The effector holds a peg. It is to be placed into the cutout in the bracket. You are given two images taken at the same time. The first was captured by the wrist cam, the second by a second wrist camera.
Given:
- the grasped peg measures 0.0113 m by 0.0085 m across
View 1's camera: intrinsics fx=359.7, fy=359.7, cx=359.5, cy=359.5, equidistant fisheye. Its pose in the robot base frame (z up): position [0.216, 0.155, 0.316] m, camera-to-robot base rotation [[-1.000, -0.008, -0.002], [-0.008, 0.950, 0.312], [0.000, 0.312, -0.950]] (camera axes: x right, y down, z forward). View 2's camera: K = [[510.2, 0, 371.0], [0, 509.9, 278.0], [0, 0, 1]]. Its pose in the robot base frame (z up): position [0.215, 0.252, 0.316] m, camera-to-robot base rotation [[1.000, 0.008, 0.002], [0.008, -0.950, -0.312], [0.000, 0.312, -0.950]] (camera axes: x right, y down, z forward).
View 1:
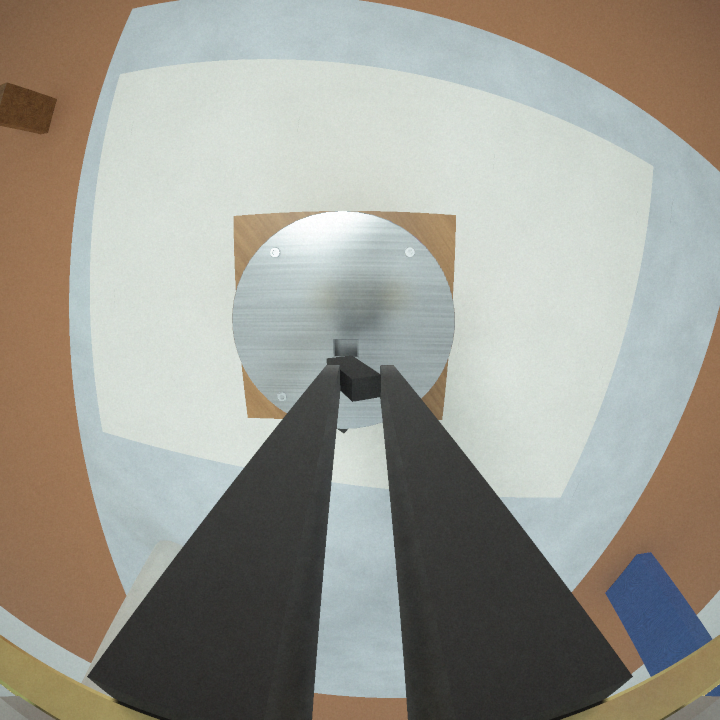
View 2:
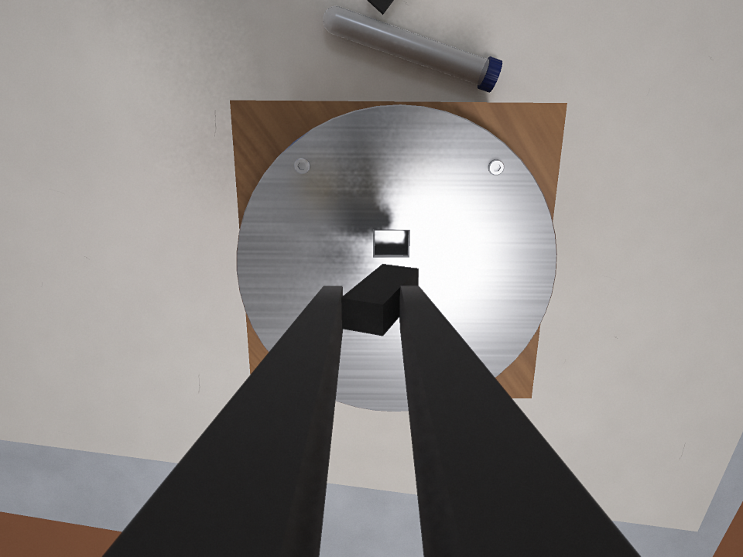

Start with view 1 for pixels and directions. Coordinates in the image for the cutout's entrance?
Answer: (346, 348)

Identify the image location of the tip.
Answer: (339, 366)

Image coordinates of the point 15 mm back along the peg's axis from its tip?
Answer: (352, 377)

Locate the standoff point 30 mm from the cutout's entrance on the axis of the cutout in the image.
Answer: (343, 368)

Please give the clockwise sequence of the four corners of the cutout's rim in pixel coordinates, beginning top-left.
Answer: (334, 340), (357, 340), (357, 357), (334, 357)

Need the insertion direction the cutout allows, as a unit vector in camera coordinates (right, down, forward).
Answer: [0.00, -0.31, 0.95]

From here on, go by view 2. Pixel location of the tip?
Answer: (400, 279)

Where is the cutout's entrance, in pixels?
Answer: (391, 243)

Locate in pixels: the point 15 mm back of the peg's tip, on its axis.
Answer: (381, 297)

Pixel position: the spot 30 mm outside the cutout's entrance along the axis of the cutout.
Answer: (395, 268)

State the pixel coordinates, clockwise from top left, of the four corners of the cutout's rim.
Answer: (374, 230), (408, 231), (407, 255), (374, 255)

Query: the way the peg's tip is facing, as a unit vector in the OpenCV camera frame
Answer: [0.38, -0.32, 0.86]

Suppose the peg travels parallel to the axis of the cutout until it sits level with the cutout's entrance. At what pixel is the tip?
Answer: (395, 249)

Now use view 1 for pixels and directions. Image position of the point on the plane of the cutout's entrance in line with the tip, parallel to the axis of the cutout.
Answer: (343, 344)

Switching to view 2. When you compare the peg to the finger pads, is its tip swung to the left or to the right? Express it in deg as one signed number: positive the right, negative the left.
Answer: 23

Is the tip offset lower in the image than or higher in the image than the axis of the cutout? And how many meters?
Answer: 0.0022 m lower

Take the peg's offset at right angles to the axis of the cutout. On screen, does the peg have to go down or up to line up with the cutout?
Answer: Up

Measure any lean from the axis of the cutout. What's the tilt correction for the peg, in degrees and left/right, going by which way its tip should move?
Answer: 23° left

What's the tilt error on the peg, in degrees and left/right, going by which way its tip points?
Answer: 23° right

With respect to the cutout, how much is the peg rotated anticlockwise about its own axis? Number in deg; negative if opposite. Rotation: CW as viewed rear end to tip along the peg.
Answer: 0
